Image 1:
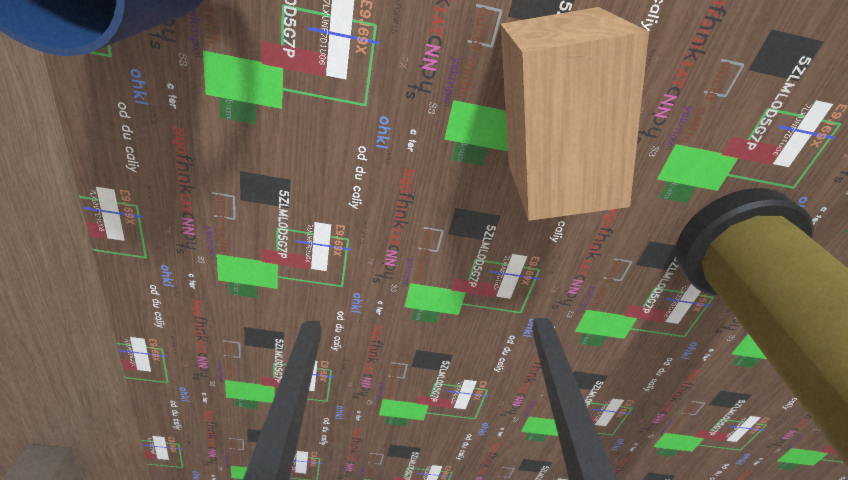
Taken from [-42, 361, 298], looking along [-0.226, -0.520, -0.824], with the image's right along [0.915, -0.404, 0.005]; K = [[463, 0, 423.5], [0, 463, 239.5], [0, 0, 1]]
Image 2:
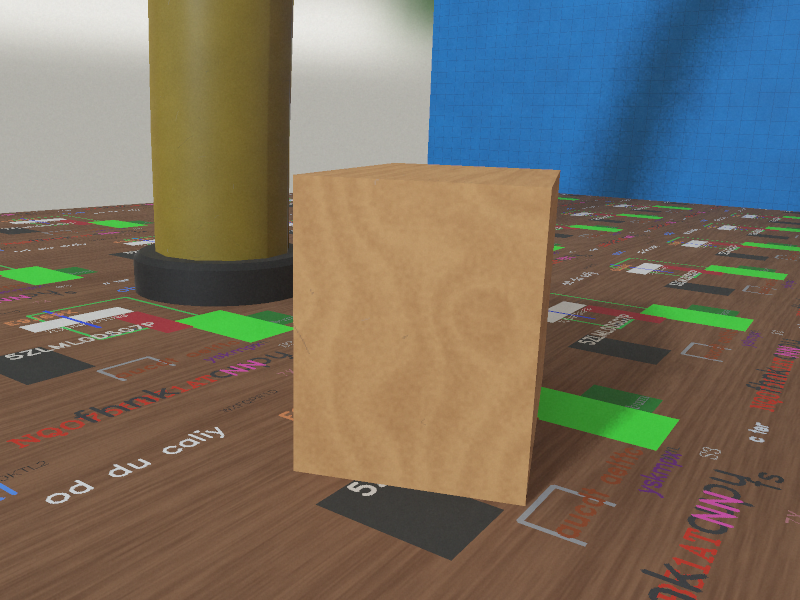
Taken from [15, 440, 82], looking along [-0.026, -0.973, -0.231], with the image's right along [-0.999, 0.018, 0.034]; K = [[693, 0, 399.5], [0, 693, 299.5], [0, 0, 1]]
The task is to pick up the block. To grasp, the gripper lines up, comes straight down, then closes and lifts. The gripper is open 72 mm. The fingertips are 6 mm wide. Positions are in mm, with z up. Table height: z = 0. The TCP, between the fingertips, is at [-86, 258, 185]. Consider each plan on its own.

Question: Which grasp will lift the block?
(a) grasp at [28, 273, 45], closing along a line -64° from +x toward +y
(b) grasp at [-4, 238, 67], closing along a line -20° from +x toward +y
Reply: (b)

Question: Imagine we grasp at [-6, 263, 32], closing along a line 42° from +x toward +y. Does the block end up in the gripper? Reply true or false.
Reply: false

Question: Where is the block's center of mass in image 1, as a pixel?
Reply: [563, 113]

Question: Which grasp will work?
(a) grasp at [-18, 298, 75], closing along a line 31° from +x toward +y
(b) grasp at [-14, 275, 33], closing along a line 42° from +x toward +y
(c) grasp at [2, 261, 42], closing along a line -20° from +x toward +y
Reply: (c)

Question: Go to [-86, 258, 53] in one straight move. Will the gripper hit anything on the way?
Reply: No.

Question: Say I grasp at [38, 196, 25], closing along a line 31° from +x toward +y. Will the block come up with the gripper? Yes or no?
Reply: No
